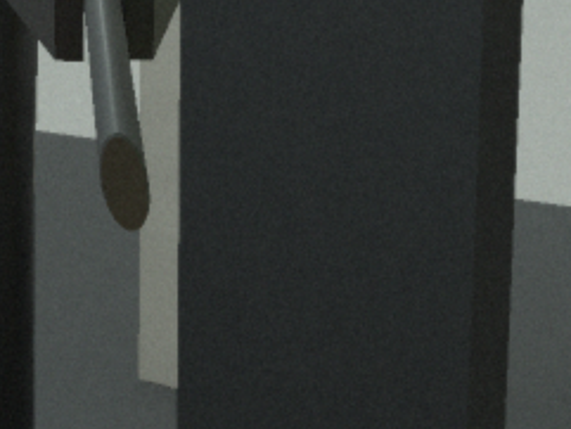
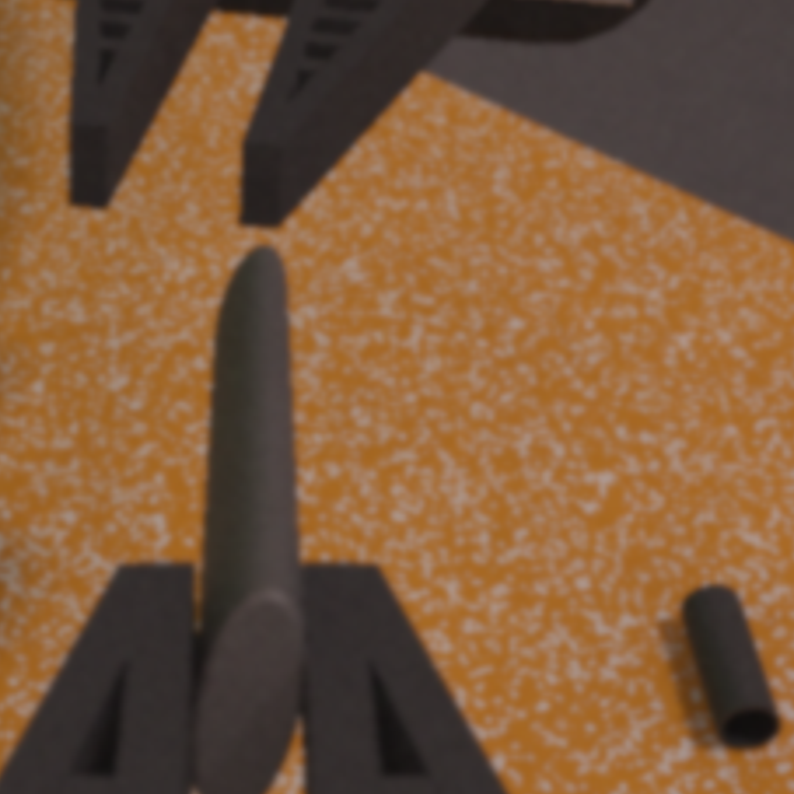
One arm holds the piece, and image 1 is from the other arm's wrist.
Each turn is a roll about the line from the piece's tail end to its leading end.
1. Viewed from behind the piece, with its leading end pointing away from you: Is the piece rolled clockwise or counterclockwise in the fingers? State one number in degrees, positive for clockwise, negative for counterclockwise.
11
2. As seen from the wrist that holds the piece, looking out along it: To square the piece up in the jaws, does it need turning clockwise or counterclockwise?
counterclockwise
